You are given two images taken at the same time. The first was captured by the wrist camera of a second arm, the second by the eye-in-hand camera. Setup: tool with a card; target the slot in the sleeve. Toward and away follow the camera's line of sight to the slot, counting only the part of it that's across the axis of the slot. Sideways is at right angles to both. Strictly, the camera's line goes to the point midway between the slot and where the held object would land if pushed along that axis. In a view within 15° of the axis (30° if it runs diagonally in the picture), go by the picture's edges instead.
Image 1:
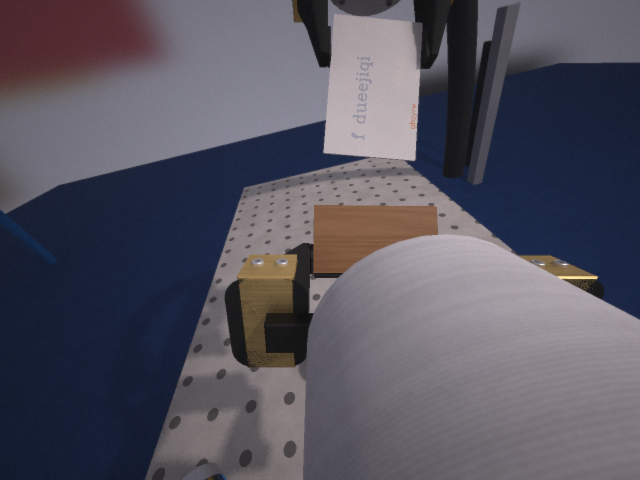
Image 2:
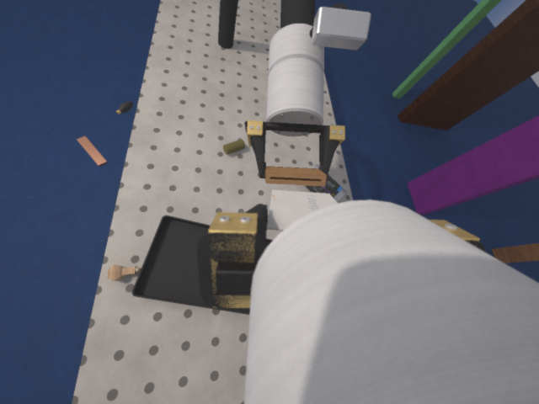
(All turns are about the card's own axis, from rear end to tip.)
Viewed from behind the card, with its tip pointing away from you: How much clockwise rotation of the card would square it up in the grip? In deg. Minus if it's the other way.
0
